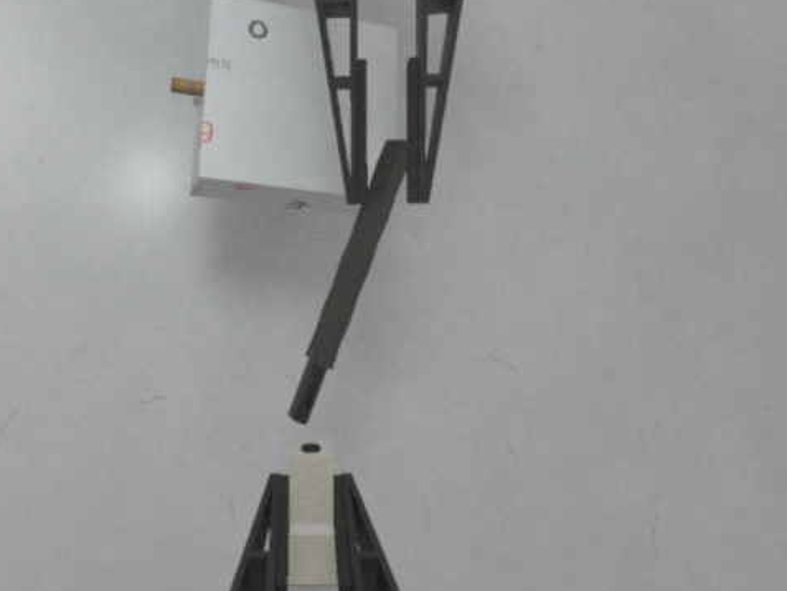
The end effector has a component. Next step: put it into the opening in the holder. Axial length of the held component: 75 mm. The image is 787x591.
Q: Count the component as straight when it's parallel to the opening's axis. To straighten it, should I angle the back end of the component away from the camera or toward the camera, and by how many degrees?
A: Toward the camera, 3 degrees

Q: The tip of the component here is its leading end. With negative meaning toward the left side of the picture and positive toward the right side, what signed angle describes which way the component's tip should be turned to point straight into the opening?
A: +20°

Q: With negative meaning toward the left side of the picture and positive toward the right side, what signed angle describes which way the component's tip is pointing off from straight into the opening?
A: -20°

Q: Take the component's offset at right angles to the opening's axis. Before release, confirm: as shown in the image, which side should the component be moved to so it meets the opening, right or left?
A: Right

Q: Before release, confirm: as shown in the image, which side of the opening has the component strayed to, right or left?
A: Left
